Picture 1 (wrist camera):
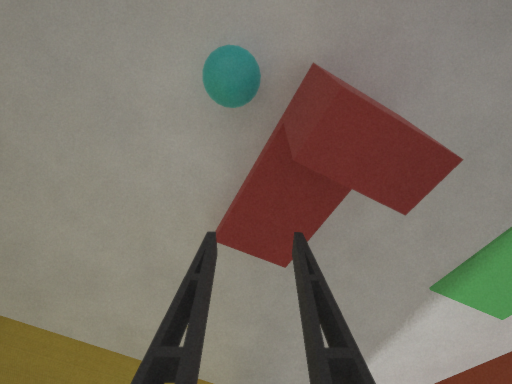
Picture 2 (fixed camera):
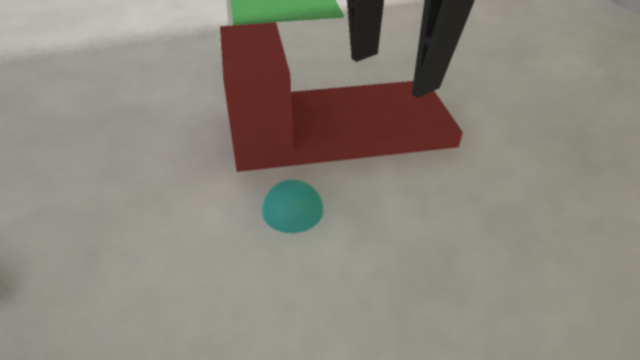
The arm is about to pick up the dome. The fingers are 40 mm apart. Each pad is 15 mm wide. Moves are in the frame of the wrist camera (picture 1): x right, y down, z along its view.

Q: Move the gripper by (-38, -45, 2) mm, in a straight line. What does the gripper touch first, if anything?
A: Nothing
